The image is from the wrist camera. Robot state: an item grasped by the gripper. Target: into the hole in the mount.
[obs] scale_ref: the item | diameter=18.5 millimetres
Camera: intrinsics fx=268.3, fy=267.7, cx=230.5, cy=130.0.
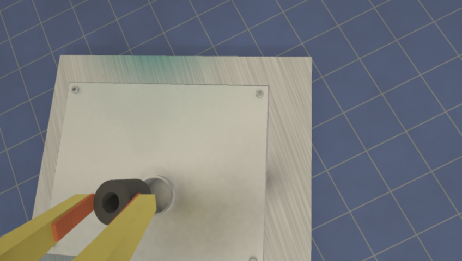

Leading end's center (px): (134, 198)
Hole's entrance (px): (153, 195)
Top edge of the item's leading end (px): (132, 178)
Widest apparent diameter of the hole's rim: 37 px
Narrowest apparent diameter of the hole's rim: 34 px
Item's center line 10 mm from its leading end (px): (119, 201)
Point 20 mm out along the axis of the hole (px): (137, 198)
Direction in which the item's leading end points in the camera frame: [0.29, 0.14, 0.95]
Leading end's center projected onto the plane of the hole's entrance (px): (152, 195)

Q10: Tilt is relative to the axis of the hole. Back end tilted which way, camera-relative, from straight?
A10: Away from the camera.

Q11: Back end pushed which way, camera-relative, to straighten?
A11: Toward the camera.

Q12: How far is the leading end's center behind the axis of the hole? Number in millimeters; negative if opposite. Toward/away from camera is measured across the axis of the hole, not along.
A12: 0.3
